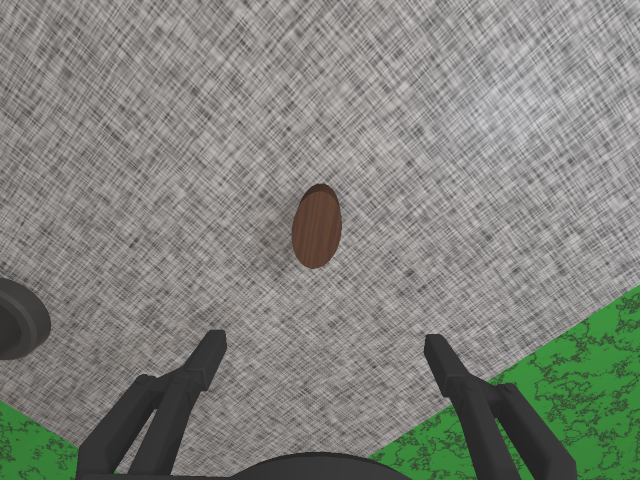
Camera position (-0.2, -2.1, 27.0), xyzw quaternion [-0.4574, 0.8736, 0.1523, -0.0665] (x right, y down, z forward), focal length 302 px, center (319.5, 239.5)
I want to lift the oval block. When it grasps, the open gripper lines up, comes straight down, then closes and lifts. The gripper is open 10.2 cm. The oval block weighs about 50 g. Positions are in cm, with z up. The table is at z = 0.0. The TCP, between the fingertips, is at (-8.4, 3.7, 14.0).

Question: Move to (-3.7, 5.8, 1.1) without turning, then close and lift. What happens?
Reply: A finger hits the oval block on the way in.

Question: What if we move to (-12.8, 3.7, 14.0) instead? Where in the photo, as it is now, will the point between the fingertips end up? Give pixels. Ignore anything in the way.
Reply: (369, 395)

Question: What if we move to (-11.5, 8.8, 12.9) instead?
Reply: (284, 402)

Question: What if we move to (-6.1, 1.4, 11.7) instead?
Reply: (335, 266)

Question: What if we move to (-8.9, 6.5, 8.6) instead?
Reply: (297, 315)
